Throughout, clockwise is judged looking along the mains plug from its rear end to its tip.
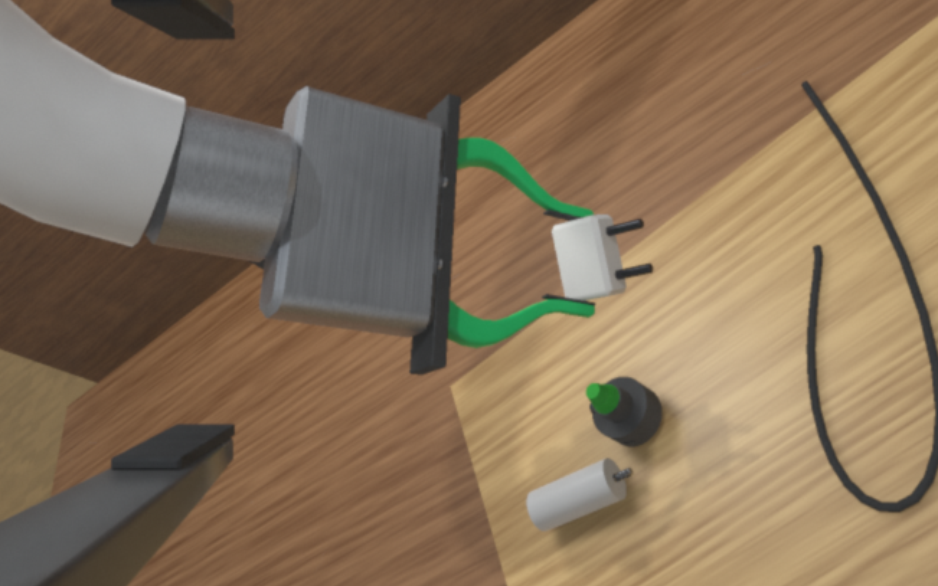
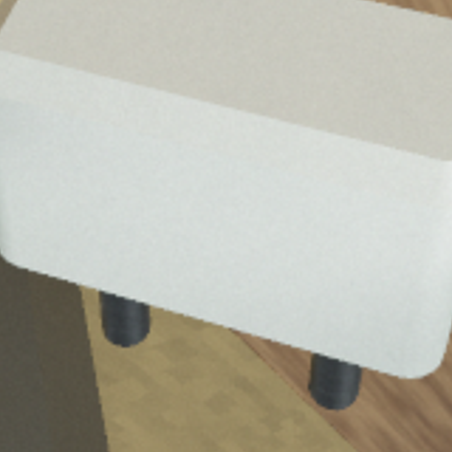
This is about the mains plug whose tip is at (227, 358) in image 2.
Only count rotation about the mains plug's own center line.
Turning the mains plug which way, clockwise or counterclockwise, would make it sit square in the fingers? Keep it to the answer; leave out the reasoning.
counterclockwise

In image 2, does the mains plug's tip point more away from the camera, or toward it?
away

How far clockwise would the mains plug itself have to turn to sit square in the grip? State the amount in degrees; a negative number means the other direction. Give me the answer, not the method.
-19
